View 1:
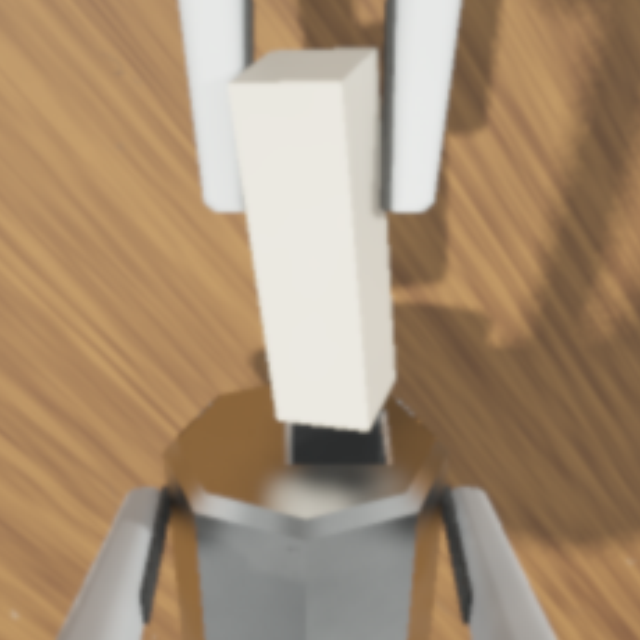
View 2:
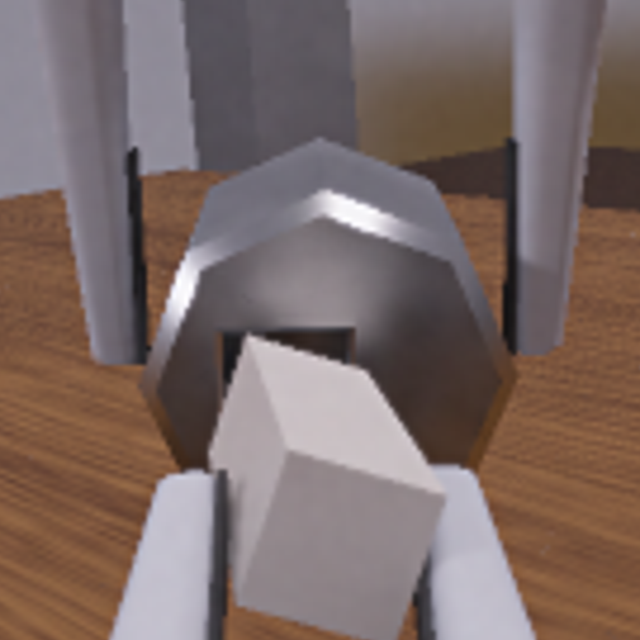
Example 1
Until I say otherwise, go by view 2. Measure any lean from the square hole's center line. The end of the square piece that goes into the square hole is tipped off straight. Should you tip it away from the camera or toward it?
toward
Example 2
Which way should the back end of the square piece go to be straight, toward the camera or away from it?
Away from the camera, by 3.4°.
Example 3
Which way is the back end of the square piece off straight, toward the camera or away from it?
Toward the camera, by 3.4°.
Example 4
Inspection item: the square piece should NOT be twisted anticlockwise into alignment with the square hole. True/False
False
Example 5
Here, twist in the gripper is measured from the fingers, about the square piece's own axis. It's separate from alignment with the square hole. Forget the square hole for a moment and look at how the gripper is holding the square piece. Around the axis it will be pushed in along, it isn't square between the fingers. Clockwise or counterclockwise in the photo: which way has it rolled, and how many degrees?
clockwise, 19.8 degrees
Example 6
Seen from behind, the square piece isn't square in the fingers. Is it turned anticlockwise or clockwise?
clockwise
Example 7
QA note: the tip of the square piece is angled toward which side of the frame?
Left
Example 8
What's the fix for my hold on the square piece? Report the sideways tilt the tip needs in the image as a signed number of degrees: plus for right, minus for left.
5.9°
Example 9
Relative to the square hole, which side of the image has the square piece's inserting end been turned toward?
Left
